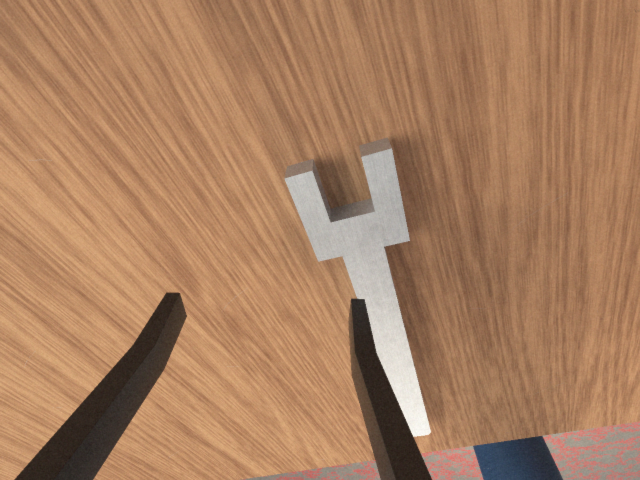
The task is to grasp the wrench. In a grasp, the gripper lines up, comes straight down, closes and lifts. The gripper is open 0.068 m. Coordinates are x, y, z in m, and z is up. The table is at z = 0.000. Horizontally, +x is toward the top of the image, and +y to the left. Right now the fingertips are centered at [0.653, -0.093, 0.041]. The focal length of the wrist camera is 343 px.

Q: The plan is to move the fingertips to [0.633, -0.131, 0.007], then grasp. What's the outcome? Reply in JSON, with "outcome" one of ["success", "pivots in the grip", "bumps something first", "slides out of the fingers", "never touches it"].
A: {"outcome": "pivots in the grip"}

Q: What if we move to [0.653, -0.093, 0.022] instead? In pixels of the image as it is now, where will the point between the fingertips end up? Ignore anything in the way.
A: [272, 275]

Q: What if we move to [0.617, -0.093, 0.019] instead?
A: [279, 322]
